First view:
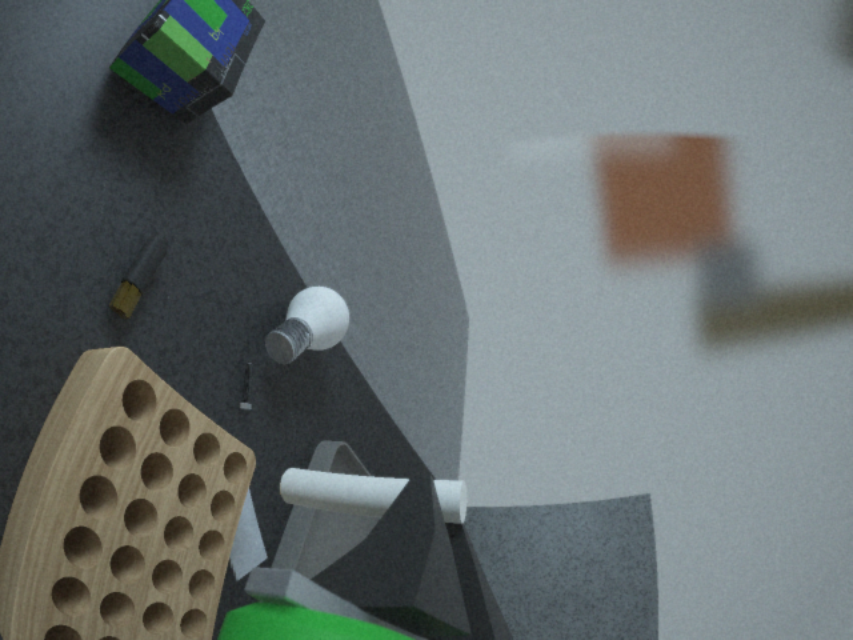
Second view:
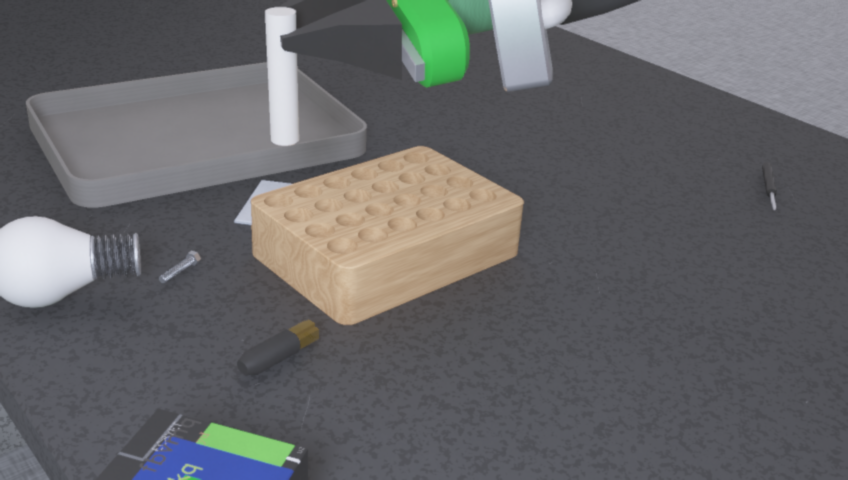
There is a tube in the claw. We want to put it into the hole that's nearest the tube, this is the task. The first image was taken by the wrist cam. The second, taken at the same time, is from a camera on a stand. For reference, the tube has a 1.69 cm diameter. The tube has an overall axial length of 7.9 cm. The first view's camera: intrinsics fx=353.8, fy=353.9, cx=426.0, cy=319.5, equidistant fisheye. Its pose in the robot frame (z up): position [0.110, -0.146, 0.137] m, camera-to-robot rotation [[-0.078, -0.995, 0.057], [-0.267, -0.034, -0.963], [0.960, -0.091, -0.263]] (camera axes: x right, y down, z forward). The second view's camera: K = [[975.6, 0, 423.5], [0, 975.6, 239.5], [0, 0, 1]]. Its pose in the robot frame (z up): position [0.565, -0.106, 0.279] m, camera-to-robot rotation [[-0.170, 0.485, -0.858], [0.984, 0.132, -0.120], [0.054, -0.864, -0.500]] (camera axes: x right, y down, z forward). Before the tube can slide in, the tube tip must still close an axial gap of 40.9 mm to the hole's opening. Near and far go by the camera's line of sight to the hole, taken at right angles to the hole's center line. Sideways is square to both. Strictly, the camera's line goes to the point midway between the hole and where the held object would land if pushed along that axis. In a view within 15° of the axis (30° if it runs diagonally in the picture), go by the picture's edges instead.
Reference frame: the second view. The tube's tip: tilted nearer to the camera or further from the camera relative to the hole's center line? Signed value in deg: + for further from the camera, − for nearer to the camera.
-1
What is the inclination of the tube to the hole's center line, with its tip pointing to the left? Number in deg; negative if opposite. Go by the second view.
-1
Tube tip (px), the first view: [289, 485]
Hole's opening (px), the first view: [235, 468]
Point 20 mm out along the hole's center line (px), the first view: [262, 473]
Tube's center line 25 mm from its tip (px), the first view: [337, 492]
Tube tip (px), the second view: [285, 140]
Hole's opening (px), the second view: [278, 200]
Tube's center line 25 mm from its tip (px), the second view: [283, 101]
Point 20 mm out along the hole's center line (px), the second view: [277, 171]
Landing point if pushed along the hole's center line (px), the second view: [286, 200]
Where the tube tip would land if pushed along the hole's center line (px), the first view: [229, 473]
